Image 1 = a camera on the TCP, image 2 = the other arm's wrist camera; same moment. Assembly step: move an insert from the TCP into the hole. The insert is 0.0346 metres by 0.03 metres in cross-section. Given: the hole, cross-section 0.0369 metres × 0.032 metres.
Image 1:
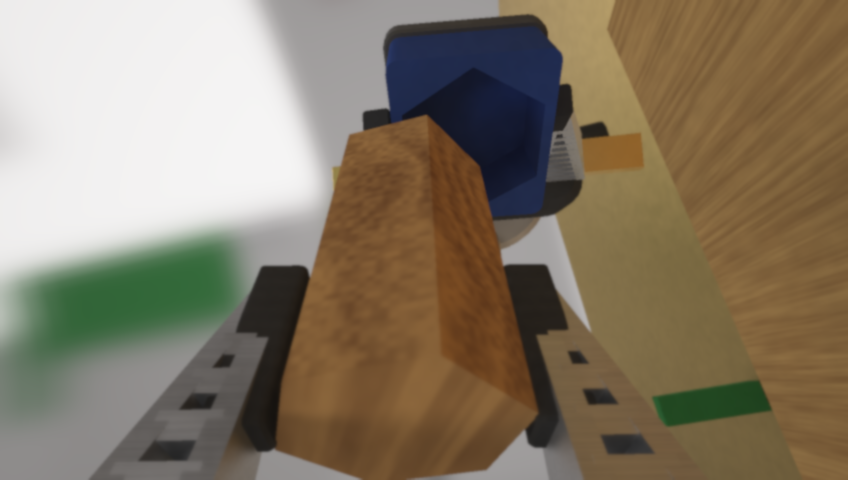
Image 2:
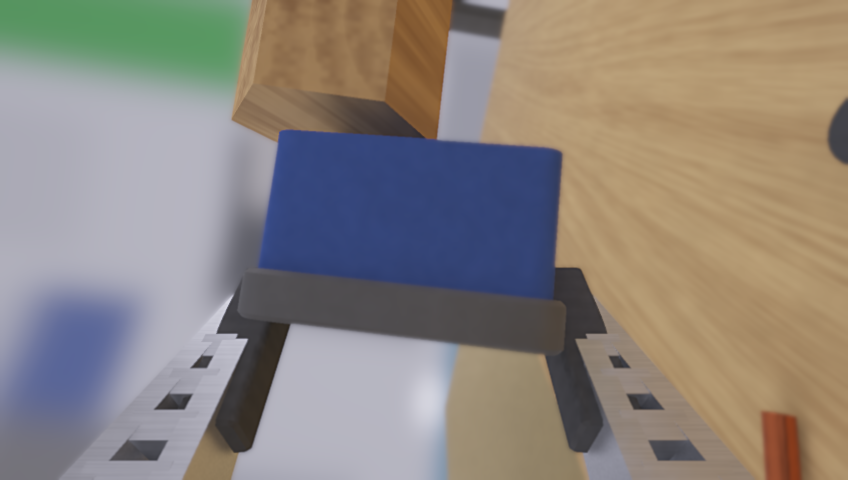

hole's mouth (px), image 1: (472, 147)
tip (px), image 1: (406, 183)
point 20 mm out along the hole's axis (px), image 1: (483, 194)
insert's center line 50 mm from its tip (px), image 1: (402, 373)
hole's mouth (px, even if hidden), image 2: (428, 183)
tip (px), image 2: (335, 134)
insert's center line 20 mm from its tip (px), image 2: (350, 24)
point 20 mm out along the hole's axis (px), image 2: (440, 75)
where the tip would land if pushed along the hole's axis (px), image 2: (330, 168)
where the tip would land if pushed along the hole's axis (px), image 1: (407, 170)

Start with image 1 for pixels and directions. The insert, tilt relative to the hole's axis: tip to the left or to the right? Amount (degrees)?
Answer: 0°

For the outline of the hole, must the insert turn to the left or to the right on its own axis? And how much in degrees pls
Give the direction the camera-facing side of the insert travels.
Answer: left, 20°

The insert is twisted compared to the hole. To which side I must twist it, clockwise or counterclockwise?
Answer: Counterclockwise

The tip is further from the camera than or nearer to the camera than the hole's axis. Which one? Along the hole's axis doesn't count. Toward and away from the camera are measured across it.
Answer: further

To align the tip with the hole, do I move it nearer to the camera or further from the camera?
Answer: nearer

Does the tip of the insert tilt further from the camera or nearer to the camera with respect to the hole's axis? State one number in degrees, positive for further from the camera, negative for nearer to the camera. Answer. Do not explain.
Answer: 0

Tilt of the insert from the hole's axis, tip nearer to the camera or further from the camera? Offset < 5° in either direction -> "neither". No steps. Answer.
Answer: neither
